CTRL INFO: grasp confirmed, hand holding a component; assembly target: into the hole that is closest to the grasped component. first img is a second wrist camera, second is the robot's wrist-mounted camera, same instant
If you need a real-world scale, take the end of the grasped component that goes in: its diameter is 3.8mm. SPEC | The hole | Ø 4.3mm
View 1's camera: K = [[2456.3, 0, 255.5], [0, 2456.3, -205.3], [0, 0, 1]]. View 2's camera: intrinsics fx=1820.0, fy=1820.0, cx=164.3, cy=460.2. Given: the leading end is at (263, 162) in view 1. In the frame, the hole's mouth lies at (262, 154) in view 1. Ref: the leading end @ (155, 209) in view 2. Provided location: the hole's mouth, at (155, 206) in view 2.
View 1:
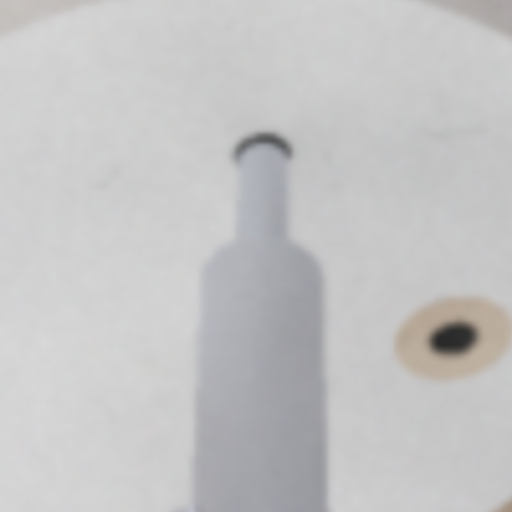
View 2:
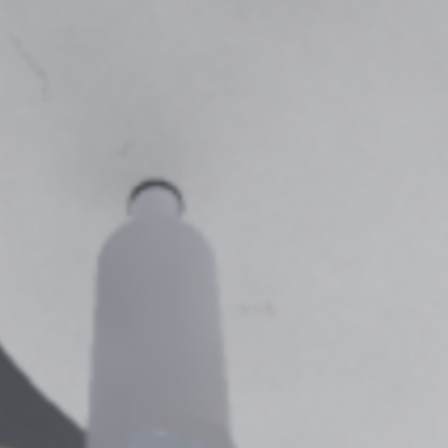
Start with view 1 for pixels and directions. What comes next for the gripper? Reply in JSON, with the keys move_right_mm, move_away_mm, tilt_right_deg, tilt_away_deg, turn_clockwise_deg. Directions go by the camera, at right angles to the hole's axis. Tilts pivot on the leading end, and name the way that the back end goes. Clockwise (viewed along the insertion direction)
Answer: {"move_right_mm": 0.0, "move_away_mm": 0.0, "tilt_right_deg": 7, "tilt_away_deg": 4, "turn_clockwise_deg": 0}
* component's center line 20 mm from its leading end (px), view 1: (261, 364)
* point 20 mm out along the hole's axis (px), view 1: (298, 363)
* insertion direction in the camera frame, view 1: [-0.12, -0.58, 0.81]
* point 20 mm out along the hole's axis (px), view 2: (144, 276)
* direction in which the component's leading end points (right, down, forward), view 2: [-0.01, -0.48, 0.88]
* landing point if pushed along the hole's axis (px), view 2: (156, 206)
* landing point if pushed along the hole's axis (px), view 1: (262, 154)
